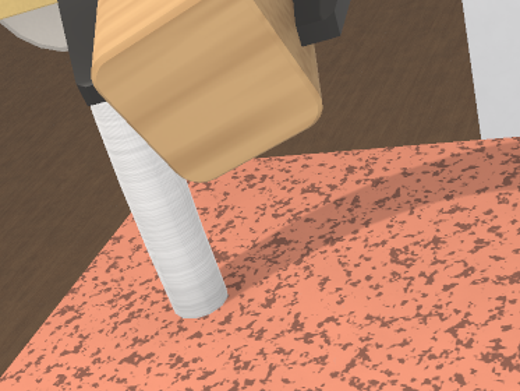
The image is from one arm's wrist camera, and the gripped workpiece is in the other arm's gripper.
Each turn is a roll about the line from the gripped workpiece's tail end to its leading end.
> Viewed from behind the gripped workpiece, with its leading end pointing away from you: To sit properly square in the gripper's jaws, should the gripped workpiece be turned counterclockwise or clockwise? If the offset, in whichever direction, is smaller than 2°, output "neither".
Counterclockwise
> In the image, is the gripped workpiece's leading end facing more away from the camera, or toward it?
Toward
